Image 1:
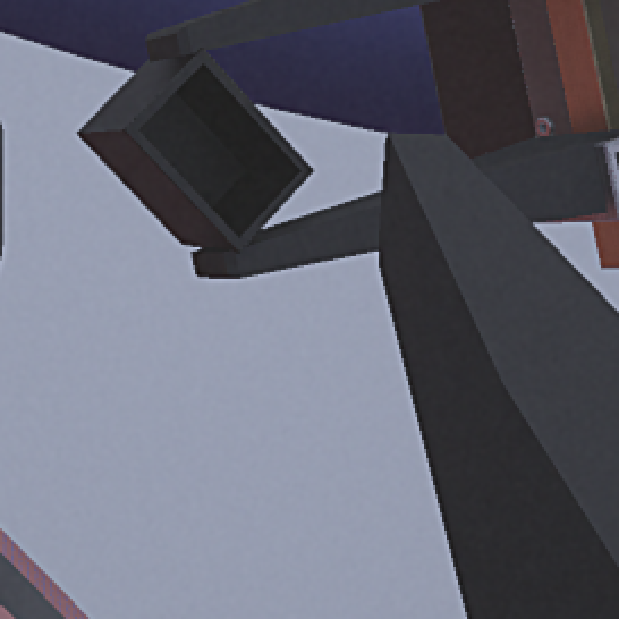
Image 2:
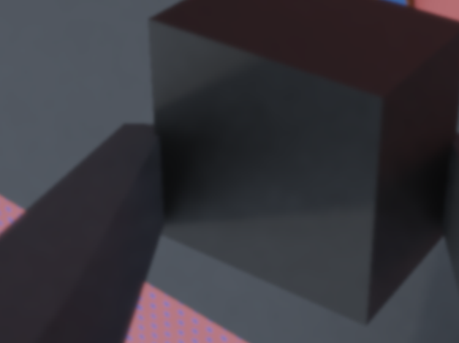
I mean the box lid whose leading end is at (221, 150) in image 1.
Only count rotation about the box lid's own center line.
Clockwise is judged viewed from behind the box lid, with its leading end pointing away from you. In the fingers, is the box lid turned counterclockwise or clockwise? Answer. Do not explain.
clockwise
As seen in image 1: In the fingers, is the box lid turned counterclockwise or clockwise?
counterclockwise
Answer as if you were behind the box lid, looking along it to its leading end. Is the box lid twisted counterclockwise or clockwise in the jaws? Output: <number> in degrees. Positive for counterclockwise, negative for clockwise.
-32
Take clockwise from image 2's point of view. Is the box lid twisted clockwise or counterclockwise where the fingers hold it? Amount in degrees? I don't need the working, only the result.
clockwise, 32 degrees
